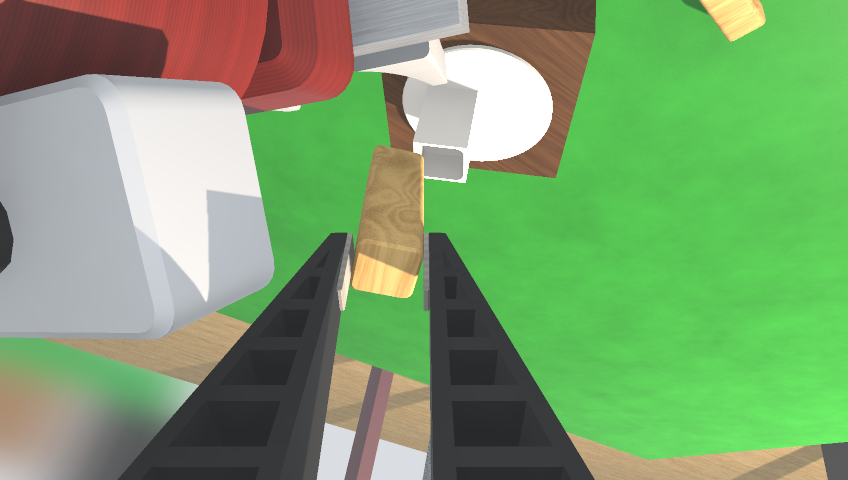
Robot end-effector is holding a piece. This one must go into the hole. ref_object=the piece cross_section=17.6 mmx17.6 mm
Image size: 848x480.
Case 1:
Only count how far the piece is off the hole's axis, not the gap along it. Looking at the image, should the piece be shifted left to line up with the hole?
No

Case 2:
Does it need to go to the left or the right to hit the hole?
right

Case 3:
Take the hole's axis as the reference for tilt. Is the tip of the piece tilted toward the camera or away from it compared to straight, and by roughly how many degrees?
Away from the camera, 24°

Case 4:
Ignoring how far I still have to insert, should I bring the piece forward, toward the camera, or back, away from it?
I should bring it back.

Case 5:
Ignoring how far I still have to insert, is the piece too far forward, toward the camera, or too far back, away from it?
It's too far forward.

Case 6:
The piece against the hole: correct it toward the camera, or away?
away

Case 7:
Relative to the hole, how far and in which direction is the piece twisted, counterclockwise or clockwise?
It's twisted 14° clockwise.

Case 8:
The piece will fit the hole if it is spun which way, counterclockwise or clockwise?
counterclockwise

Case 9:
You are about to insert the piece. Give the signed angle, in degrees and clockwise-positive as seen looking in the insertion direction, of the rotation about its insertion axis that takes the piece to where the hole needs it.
-14°

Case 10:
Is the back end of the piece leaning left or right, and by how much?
Right, 6°

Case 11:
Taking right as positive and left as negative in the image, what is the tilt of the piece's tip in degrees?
-6°

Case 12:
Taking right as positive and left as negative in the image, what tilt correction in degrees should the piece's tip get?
6°

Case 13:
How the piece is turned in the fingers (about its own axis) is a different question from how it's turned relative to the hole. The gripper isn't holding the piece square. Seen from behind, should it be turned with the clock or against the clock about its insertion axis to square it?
It should be turned against the clock.
